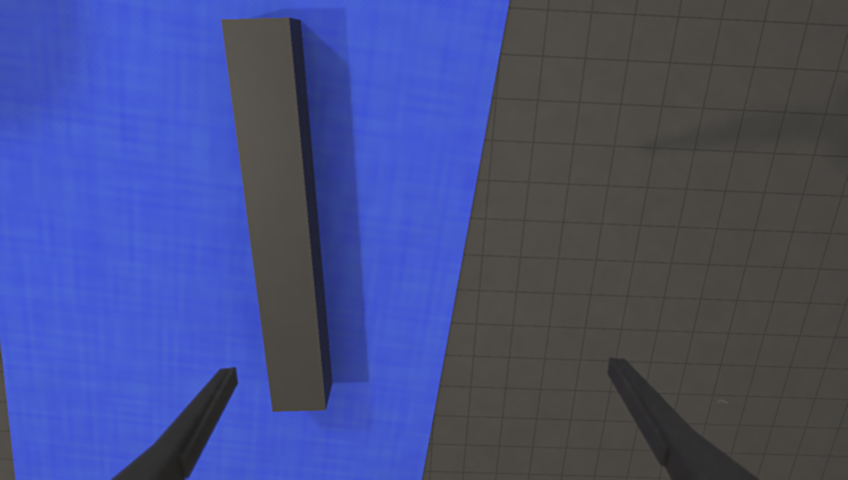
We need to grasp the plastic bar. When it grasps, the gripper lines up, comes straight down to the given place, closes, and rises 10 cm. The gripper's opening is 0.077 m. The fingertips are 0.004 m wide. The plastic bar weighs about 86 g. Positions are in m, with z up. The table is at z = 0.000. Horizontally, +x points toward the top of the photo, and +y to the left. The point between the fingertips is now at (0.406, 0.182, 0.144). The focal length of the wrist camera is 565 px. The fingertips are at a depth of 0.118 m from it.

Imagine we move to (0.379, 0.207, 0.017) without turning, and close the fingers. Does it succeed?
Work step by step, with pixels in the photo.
Open fingertips: (273, 269) and (450, 265)
Their height above the table: 0.017 m
Way in: a finger hits the plastic bar at (270, 277).
Answer: No.

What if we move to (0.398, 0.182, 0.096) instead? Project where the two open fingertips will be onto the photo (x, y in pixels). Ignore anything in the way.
(289, 310) and (552, 303)

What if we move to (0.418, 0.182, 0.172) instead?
(174, 414) and (674, 402)

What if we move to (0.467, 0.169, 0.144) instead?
(276, 72) and (720, 63)

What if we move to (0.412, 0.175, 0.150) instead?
(261, 370) and (658, 360)
